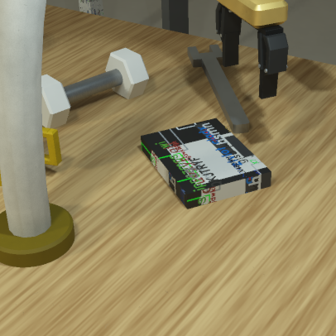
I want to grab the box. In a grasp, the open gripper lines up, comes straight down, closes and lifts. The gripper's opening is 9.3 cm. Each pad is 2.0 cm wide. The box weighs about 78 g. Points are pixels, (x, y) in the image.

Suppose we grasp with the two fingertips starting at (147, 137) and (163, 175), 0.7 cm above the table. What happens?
A finger hits the box on the way in.
